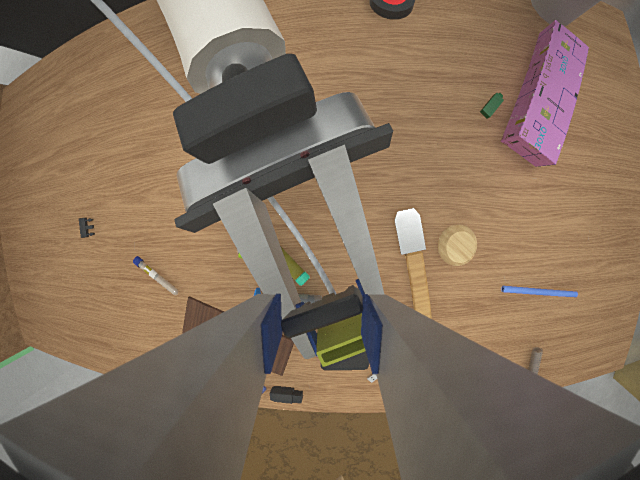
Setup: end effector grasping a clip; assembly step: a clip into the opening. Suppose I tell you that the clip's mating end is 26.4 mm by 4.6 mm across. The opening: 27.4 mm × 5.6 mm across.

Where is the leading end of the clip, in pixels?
(330, 298)
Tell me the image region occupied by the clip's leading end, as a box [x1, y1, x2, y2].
[305, 284, 357, 311]
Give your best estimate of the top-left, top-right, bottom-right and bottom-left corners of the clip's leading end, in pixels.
(305, 302), (353, 284), (357, 294), (308, 311)
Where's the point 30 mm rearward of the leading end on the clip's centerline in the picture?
(320, 316)
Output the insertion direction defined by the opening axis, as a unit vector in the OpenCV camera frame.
[0.01, -0.11, 0.99]
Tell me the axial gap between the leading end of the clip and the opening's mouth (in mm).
1.5 mm
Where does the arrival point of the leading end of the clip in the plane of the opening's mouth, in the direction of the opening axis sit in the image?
(330, 297)
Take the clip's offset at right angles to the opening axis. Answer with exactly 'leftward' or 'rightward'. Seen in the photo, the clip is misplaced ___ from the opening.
leftward
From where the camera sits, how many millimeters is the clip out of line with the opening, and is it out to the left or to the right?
5.1 mm, to the left
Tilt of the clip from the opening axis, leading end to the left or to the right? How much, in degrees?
right, 7.3°
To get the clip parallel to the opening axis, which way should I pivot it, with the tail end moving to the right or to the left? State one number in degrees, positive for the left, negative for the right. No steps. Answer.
-7.3
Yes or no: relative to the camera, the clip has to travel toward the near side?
No
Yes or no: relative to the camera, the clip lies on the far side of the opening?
No
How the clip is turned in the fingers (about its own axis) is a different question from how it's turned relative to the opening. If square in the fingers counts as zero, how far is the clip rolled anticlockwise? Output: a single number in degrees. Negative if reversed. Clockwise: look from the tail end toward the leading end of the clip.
22.4
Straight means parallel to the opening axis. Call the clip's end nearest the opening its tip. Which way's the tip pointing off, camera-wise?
Away from the camera.
